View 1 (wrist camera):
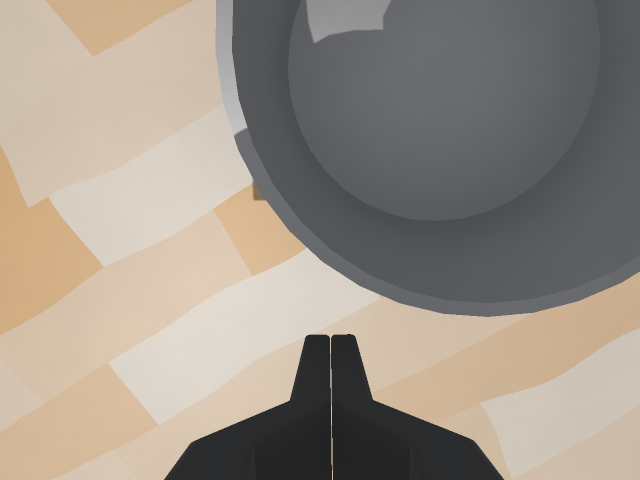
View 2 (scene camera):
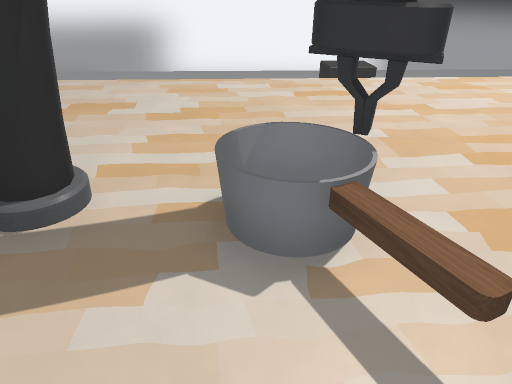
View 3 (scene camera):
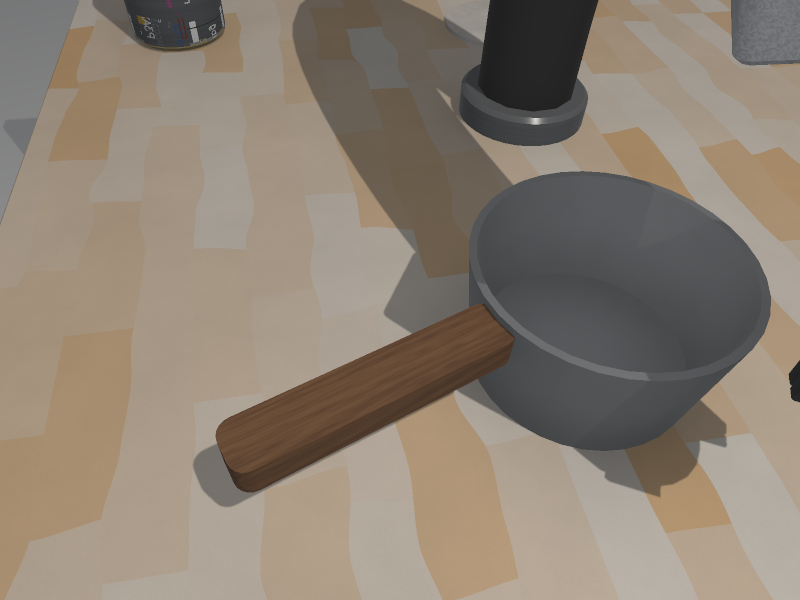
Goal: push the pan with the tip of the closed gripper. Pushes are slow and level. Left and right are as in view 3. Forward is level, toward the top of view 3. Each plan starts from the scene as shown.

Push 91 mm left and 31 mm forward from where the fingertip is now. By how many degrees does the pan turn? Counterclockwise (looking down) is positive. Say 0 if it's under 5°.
-37

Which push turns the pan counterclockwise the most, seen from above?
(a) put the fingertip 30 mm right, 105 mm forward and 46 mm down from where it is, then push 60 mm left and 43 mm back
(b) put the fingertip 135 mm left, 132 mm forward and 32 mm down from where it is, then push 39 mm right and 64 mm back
(b)
